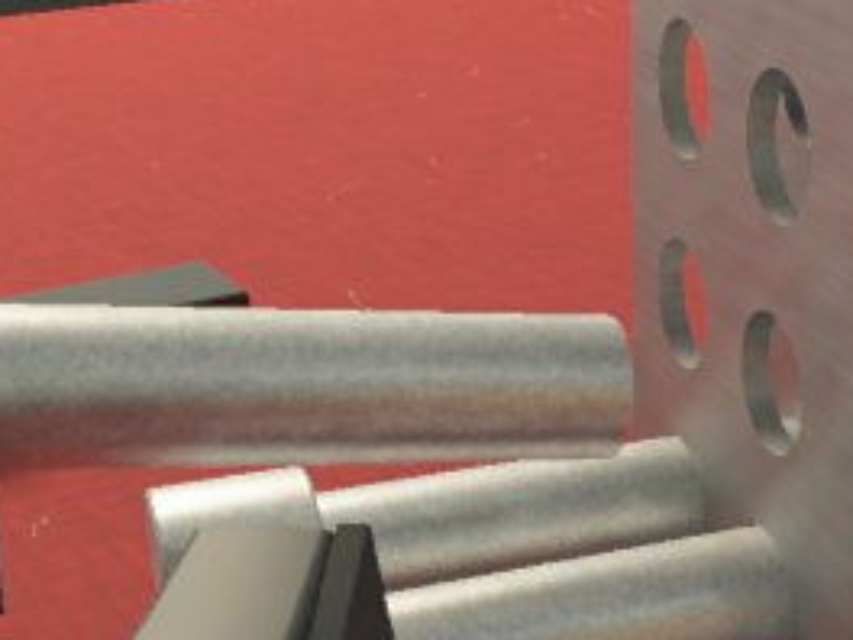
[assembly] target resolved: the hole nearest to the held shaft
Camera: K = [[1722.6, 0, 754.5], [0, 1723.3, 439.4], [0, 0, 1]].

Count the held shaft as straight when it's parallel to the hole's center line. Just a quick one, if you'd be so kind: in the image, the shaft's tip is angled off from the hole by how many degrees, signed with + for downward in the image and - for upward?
+7.8°

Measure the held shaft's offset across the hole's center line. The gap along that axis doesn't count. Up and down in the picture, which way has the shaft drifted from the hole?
Up

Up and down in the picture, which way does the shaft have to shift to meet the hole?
Down

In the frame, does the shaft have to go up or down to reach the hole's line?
It has to go down in the frame.

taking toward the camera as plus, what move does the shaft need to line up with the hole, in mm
+4.8 mm

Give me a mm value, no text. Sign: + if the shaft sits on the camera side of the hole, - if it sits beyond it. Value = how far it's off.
-4.8

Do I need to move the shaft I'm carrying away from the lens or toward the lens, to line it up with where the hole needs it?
I need to move it toward the lens.

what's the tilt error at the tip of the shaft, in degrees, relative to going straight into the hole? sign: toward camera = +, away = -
-3.7°

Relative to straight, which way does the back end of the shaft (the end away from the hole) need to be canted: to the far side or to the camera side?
Far side
